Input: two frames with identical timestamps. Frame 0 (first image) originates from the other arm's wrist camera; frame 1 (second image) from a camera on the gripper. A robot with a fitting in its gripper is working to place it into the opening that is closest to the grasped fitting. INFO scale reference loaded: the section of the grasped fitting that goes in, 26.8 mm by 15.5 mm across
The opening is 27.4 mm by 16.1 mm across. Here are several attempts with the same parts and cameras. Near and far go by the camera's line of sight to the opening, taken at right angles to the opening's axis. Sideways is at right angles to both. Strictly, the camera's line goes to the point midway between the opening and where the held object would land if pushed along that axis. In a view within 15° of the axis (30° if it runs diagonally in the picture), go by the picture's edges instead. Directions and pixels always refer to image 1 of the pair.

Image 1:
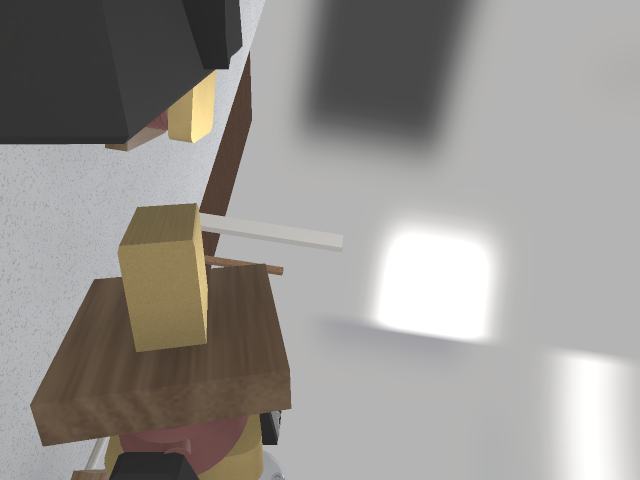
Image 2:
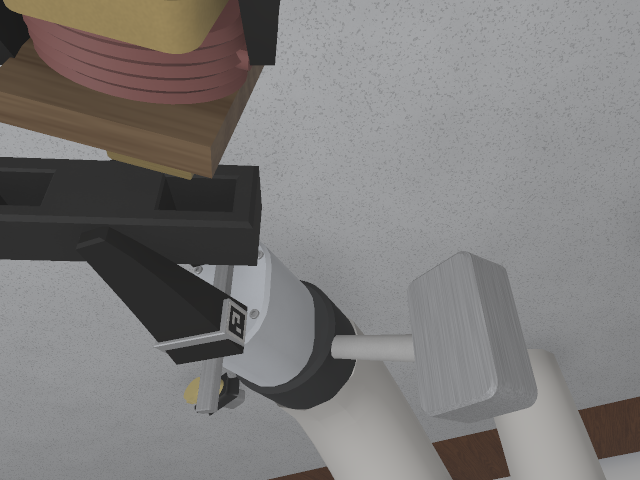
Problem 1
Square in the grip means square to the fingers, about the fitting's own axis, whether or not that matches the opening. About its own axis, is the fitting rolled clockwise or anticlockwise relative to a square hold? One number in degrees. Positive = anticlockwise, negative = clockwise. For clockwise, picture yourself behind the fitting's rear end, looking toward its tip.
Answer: -12

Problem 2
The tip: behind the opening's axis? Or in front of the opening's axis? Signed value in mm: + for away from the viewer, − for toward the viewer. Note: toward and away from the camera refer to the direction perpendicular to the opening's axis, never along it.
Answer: 4

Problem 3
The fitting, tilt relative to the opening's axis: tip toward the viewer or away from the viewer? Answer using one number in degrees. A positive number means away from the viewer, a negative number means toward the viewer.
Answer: 5

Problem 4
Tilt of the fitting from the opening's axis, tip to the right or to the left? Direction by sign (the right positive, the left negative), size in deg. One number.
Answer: 2

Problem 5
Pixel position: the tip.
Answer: [162, 221]

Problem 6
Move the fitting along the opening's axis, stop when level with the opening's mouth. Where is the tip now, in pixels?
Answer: [140, 105]

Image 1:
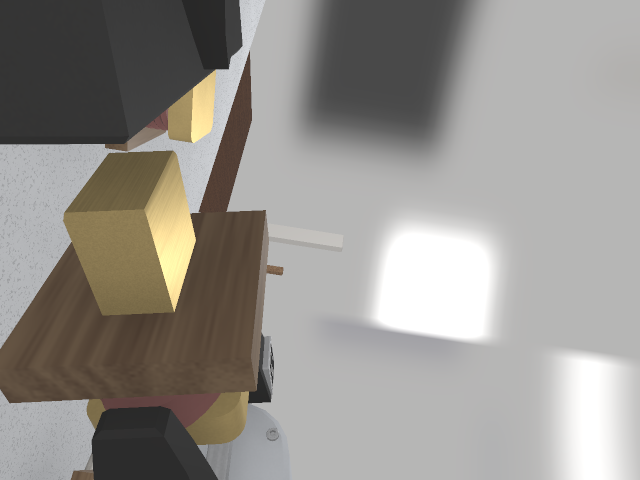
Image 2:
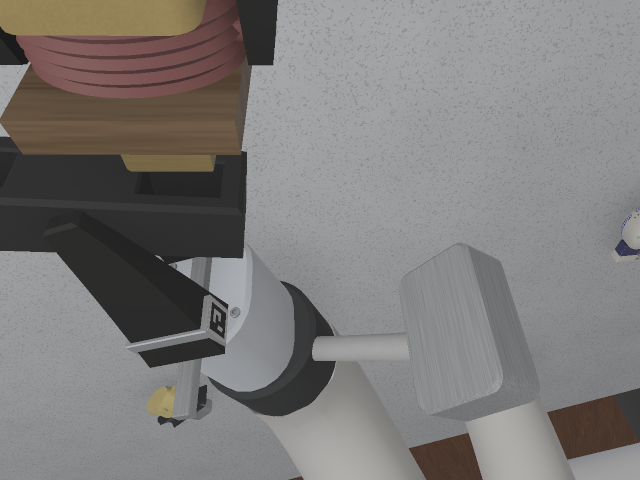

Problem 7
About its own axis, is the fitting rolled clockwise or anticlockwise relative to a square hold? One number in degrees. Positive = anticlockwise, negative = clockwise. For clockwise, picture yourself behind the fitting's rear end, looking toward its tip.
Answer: 0

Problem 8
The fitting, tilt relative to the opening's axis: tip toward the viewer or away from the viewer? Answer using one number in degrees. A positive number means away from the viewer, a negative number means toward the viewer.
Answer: -6

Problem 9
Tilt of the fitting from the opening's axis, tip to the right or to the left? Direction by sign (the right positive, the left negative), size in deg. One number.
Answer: -4

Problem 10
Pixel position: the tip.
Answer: [124, 178]

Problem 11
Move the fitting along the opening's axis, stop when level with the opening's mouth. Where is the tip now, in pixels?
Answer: [110, 112]

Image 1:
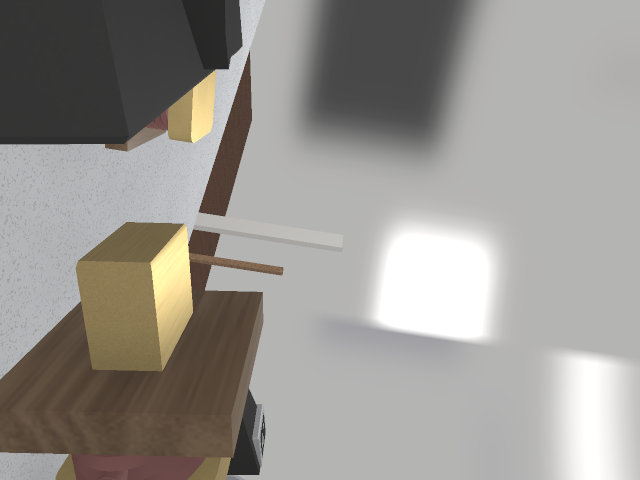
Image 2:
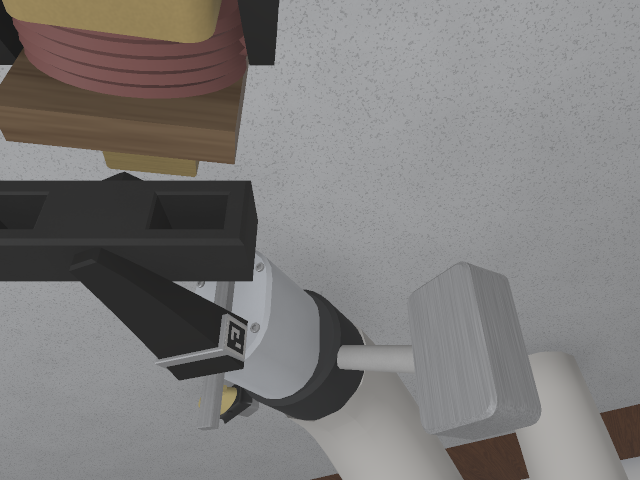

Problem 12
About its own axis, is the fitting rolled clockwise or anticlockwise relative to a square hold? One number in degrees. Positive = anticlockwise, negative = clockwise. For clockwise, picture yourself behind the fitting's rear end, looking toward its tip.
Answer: 0

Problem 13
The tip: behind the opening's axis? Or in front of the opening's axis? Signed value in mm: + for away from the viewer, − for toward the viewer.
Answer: 2

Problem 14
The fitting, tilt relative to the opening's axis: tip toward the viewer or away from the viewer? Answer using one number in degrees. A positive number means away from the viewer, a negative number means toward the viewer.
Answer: 7

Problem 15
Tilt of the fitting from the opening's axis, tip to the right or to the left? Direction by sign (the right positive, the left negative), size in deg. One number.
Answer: 5

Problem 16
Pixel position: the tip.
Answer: [137, 240]

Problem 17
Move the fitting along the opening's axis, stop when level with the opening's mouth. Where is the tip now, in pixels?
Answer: [108, 109]
